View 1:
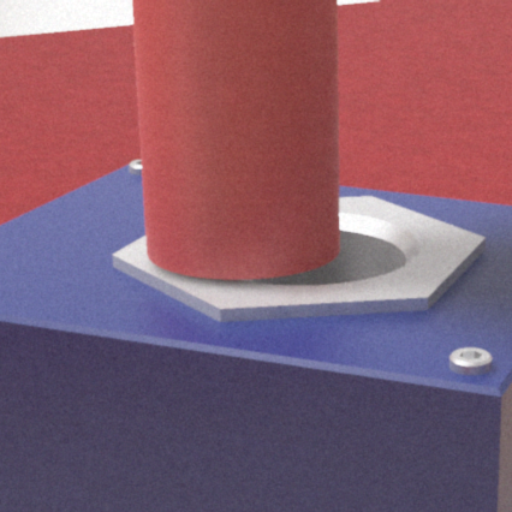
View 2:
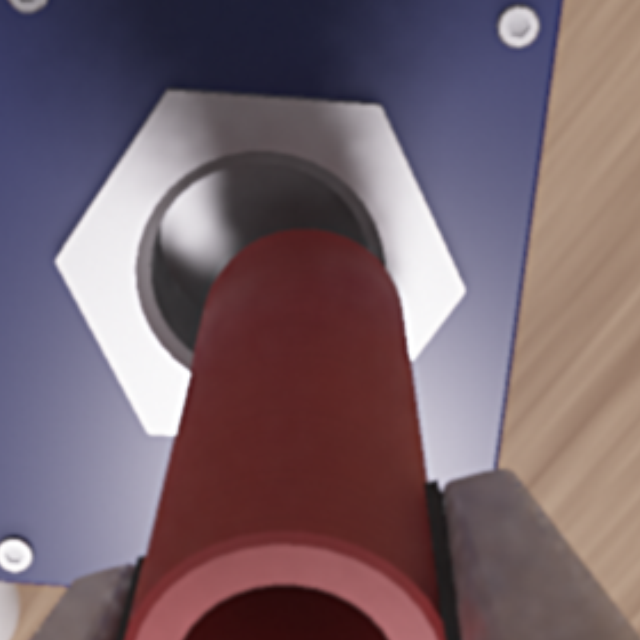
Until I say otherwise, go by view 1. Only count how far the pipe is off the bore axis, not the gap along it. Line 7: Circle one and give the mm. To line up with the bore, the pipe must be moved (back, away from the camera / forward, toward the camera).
Back, away from the camera, 3.1 mm
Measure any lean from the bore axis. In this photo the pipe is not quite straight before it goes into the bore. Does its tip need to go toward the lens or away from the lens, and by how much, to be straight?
Away from the lens, 1.9°
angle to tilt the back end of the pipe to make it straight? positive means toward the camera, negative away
+1.9°
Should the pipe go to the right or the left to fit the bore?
It should go to the right.
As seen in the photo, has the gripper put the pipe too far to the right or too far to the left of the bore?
It has put it too far to the left.
